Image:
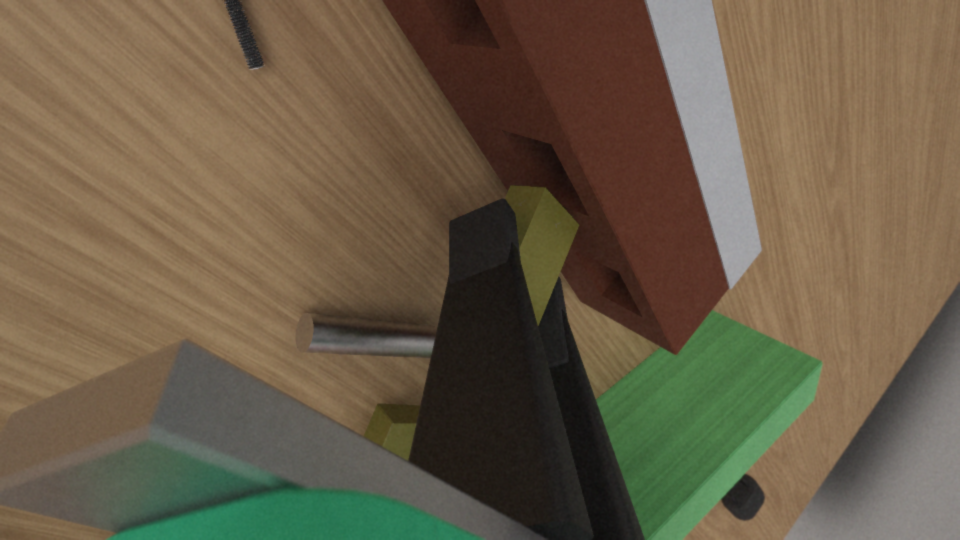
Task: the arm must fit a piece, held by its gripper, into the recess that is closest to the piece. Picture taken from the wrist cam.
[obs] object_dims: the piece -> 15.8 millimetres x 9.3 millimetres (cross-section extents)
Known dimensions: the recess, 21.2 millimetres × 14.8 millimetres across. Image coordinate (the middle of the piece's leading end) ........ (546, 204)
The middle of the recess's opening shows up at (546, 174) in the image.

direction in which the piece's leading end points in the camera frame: [0.40, -0.89, 0.21]
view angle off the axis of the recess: 69°
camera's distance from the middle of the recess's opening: 11.4 cm
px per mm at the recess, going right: 4.8
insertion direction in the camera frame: [0.66, -0.74, 0.16]
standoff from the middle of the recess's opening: 3 mm
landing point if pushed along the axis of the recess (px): (553, 196)

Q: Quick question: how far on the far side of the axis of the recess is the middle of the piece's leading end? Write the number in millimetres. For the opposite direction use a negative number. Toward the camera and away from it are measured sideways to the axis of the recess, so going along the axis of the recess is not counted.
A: +7

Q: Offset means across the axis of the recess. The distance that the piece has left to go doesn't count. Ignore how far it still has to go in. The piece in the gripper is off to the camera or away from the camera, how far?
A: Away from the camera, 7 mm.

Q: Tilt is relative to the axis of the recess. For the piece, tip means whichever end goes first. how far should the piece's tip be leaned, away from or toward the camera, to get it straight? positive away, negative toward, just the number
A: -4°

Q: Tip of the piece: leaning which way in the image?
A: Left

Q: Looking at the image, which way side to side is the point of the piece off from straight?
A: Left

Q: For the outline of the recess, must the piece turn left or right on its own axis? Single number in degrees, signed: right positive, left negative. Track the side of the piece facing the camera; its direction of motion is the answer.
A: 0

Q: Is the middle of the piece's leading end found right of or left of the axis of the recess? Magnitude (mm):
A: right, 4 mm

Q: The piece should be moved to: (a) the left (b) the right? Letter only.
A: a
